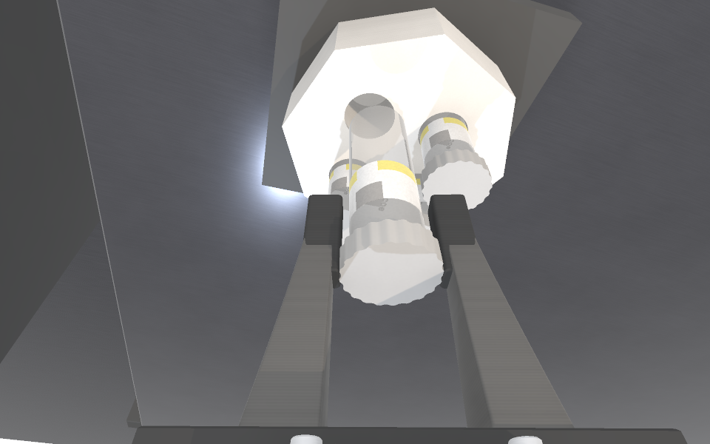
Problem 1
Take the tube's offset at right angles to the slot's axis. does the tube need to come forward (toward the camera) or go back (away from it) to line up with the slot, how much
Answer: back, 9 mm

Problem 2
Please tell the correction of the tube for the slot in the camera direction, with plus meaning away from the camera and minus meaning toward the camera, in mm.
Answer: +9 mm

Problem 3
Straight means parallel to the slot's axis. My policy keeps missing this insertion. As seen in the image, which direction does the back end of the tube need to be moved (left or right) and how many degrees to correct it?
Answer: Left, 2 degrees

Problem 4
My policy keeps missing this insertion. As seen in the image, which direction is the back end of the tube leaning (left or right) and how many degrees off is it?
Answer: Right, 2 degrees

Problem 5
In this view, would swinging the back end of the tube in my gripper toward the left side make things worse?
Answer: No

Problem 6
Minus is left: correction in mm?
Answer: -3 mm

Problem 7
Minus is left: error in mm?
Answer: 3 mm
